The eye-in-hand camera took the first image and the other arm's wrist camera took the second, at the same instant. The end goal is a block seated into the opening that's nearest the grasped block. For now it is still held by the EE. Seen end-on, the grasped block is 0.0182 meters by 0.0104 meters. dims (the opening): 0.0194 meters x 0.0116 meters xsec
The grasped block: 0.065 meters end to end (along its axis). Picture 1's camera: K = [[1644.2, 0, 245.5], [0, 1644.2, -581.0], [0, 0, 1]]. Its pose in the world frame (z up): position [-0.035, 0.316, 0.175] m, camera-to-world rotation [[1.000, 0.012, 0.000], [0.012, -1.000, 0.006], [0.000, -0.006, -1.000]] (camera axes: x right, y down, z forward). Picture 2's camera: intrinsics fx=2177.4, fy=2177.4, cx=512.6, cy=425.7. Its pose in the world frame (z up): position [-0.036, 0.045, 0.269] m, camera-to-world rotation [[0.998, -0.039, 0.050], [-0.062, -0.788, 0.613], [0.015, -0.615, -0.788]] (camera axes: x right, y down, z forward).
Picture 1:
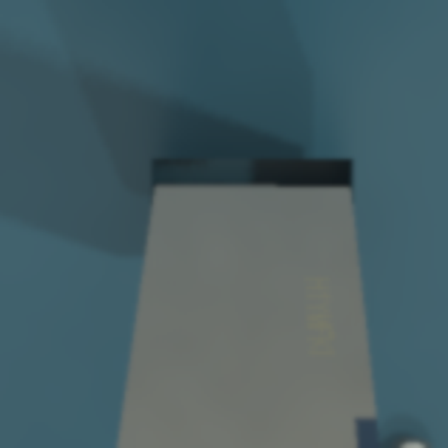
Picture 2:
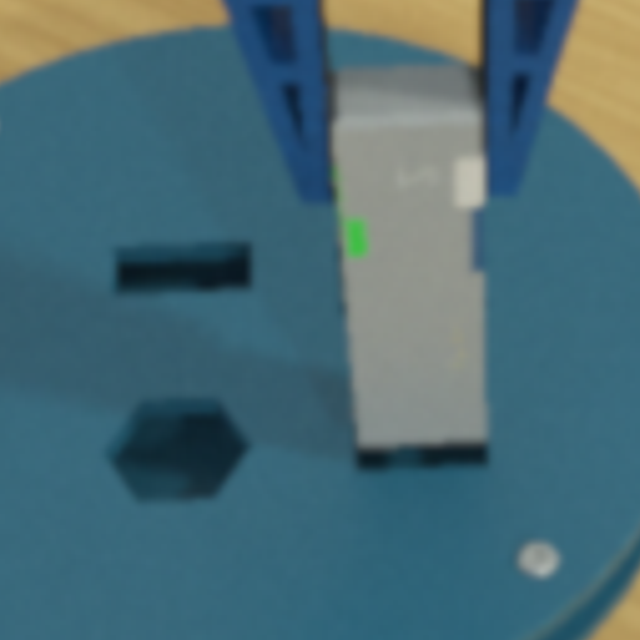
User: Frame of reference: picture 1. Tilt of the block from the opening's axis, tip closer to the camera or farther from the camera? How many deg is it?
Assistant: 0 deg

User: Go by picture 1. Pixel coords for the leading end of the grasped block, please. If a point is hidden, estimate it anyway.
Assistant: [252, 236]

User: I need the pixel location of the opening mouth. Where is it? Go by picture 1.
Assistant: [252, 218]

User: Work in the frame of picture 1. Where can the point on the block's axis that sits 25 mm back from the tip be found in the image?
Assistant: [250, 393]

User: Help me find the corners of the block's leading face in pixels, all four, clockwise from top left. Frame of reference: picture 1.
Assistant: [166, 191], [339, 192], [339, 282], [166, 281]

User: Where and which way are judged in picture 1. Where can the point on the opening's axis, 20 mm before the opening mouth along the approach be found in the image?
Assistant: [253, 333]

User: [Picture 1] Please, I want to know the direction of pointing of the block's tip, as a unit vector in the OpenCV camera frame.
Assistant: [0.01, 0.01, 1.00]

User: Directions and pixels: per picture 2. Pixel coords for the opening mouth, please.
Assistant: [421, 436]

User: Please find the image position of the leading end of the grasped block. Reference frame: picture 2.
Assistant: [420, 419]

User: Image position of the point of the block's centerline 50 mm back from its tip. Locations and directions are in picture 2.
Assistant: [408, 176]

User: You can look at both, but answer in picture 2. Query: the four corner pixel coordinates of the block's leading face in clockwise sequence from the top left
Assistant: [363, 399], [474, 393], [478, 438], [365, 445]

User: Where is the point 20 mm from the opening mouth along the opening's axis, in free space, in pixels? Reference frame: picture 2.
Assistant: [418, 349]

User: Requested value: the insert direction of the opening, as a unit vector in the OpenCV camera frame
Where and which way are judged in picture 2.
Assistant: [-0.02, 0.61, 0.79]

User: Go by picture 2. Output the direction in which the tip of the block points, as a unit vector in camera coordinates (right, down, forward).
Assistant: [0.00, 0.61, 0.79]

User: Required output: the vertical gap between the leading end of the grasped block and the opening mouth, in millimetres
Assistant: 3.9 mm

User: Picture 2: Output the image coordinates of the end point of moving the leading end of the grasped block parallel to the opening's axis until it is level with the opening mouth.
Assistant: [421, 435]

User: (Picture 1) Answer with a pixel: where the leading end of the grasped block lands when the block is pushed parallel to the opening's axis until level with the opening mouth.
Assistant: [252, 216]
